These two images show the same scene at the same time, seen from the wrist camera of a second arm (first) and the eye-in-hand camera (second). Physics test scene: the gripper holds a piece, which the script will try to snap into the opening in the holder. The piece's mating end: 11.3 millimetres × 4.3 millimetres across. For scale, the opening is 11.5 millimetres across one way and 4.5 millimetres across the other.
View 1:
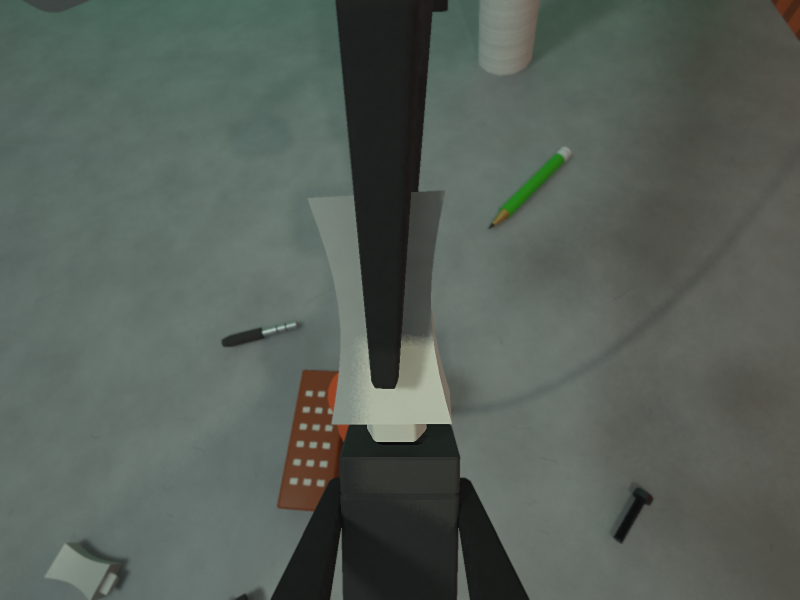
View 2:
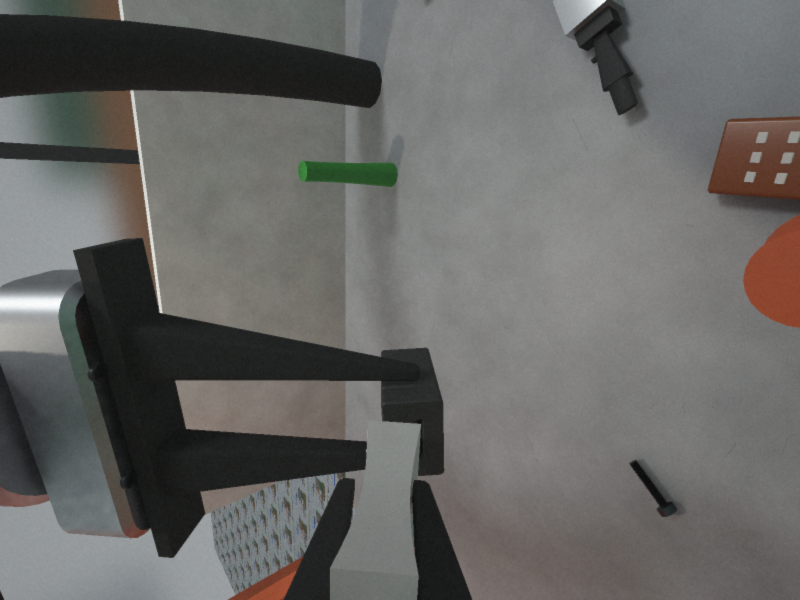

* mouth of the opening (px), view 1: [400, 438]
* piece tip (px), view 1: [396, 435]
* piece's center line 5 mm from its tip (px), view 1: [394, 411]
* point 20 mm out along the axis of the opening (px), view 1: [400, 340]
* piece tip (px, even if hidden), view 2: [394, 447]
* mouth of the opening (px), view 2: [413, 440]
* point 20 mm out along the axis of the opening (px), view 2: [421, 501]
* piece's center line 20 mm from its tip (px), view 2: [386, 508]
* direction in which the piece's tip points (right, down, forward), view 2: [0.06, -0.25, 0.97]
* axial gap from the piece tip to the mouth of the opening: 3.1 mm
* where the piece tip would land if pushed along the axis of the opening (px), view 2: [393, 439]
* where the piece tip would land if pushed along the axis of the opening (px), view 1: [396, 451]

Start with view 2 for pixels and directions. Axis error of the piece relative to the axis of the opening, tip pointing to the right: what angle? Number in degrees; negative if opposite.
6

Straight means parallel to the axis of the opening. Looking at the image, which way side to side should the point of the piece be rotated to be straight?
Left

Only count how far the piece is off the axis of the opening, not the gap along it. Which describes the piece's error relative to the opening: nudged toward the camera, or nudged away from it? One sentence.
It's nudged toward the camera.

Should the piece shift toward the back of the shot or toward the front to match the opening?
Toward the back

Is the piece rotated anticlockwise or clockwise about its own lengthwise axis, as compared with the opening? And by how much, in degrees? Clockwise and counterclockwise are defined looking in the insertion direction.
5 degrees clockwise

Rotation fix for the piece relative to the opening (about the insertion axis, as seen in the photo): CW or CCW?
CCW

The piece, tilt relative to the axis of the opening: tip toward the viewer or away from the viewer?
away
